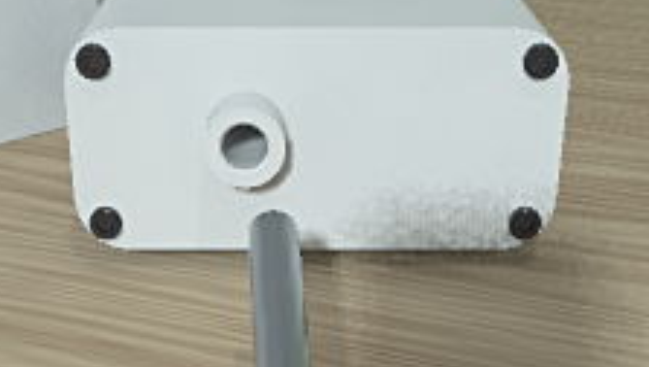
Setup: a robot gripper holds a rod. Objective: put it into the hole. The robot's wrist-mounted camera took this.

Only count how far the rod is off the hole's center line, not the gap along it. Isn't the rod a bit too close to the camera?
No
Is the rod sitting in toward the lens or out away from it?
out
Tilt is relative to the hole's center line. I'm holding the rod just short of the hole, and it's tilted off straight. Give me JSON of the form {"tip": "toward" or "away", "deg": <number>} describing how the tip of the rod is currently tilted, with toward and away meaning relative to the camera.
{"tip": "toward", "deg": 9}
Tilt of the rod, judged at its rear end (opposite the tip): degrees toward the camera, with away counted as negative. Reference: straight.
-9°
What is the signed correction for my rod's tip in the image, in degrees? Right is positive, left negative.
4°
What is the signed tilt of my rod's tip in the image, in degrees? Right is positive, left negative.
-4°
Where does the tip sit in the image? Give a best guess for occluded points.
[273, 232]
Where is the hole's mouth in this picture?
[244, 148]
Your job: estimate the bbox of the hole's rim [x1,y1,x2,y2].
[221, 125, 267, 170]
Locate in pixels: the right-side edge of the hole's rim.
[267, 150]
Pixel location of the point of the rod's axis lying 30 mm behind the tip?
[281, 350]
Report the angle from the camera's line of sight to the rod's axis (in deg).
30°
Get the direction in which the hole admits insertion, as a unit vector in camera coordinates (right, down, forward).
[0.00, -0.50, 0.86]
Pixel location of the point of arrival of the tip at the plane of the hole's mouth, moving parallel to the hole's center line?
[275, 156]
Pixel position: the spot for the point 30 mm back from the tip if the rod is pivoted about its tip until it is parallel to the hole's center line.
[269, 319]
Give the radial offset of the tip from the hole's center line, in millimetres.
6 mm
